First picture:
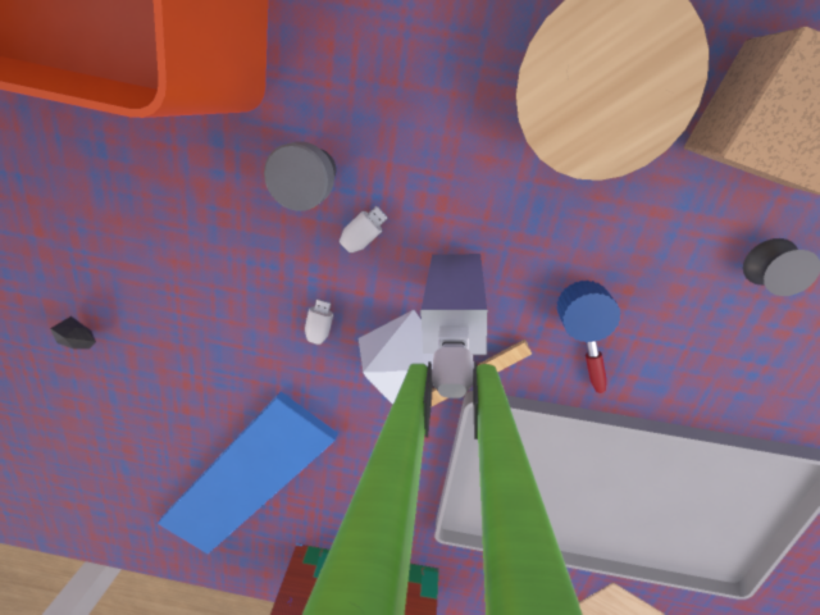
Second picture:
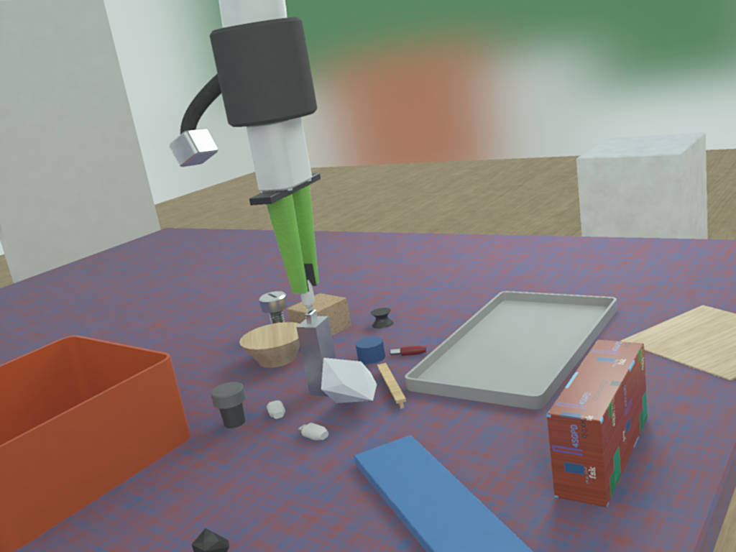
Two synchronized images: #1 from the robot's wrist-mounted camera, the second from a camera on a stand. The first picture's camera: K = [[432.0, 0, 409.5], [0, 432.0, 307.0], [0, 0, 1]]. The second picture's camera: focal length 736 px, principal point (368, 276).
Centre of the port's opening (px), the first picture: (453, 344)
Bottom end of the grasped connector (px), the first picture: (453, 346)
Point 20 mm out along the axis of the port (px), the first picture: (452, 375)
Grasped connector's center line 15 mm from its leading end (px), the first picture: (452, 369)
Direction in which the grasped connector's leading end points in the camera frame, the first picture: [0.11, -0.43, 0.90]
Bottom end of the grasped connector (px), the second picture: (310, 310)
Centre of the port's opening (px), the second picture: (310, 311)
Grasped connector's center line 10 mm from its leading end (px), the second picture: (308, 299)
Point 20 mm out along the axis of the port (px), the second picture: (306, 290)
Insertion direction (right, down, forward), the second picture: [0.16, 0.94, 0.30]
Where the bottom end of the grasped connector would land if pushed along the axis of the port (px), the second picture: (310, 311)
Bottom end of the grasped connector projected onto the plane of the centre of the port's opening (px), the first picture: (453, 344)
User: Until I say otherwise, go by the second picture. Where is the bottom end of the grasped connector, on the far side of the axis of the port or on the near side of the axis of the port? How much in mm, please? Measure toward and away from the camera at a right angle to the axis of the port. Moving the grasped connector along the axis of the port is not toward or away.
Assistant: 0.0 mm
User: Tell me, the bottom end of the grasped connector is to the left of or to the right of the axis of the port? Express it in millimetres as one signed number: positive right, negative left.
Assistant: 0.0
